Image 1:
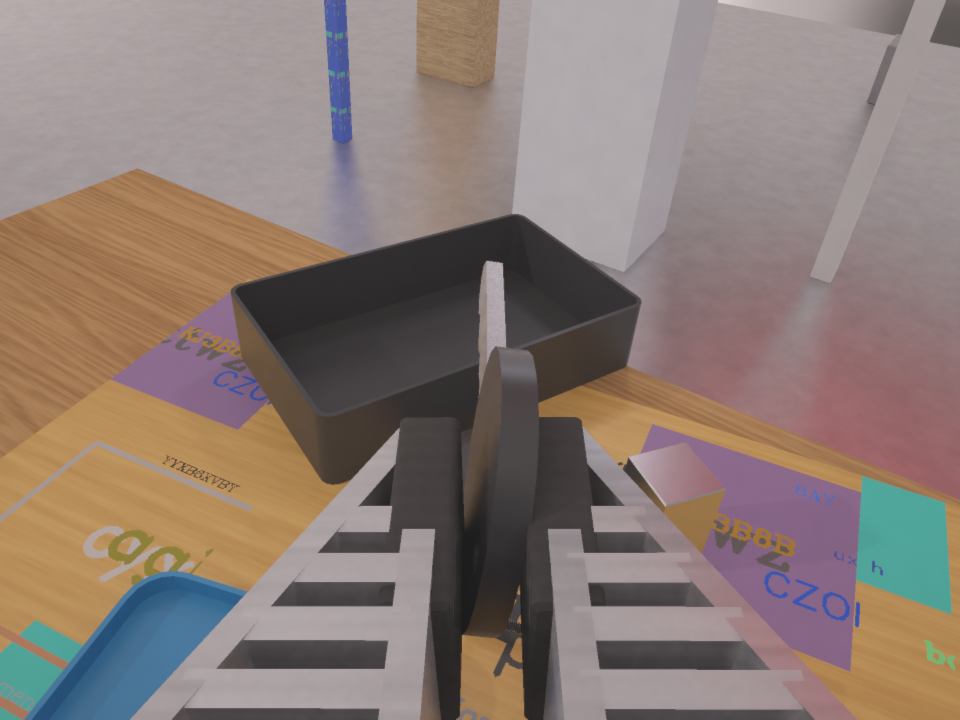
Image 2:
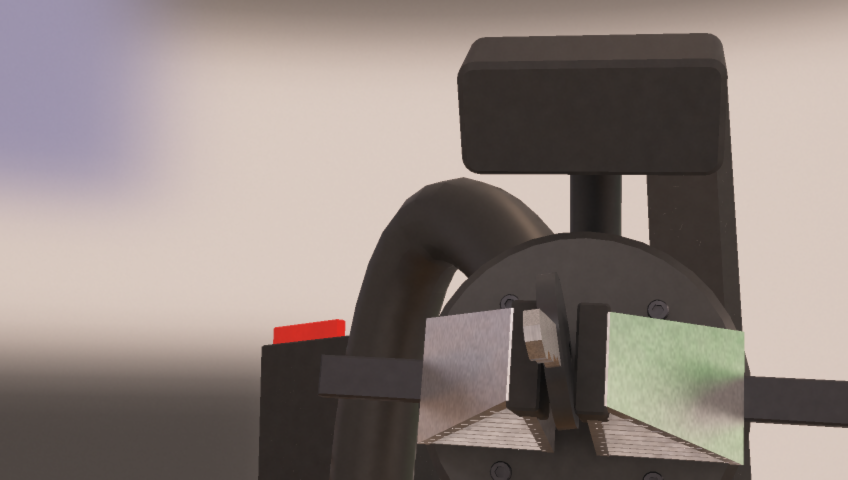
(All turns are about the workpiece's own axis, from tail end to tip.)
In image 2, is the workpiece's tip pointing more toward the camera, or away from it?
Toward
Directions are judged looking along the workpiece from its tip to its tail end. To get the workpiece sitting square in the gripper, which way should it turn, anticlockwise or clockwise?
Clockwise
